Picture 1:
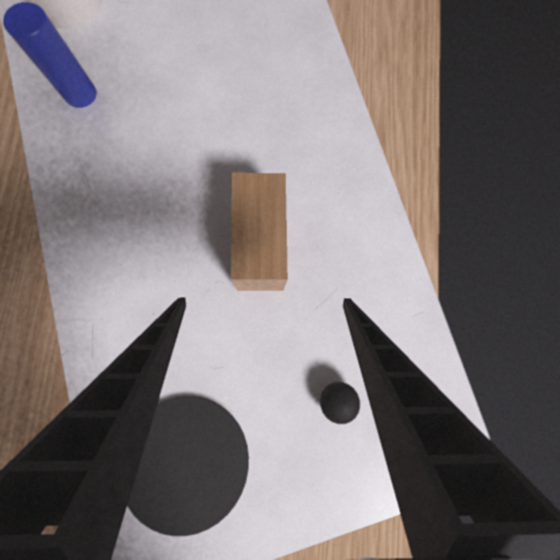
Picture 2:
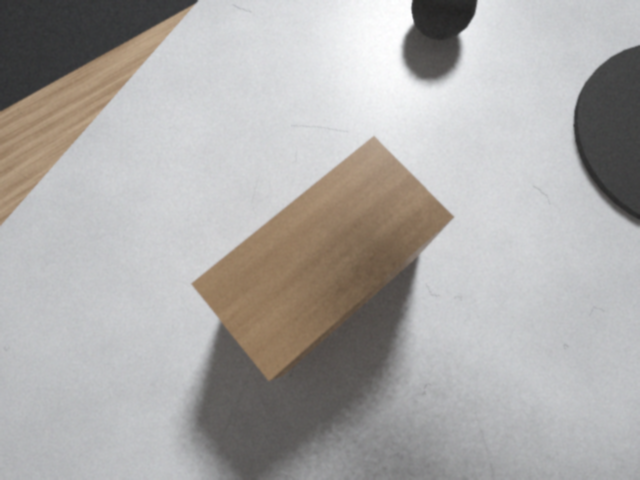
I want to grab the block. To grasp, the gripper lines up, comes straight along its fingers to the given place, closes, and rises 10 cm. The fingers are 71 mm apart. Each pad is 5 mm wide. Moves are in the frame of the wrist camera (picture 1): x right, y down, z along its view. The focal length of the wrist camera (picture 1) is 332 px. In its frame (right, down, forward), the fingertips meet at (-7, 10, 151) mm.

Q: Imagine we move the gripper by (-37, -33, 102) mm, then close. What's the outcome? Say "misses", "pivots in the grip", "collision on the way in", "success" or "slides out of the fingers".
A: collision on the way in

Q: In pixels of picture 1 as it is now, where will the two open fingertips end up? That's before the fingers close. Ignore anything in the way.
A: (175, 248) and (269, 249)

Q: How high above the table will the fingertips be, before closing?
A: 37 mm

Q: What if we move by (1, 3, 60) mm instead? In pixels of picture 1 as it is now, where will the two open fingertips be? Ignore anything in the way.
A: (214, 300) and (326, 300)

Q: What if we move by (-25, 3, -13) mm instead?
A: (116, 311) and (288, 312)

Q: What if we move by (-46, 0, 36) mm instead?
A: (122, 297) and (250, 297)

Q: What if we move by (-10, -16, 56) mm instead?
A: (195, 269) and (310, 270)

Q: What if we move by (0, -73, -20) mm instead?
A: (171, 116) and (352, 121)

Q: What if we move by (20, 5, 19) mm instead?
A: (236, 309) and (374, 309)

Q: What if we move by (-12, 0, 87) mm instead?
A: (203, 293) and (303, 294)

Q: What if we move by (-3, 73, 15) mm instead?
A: (188, 446) and (330, 444)
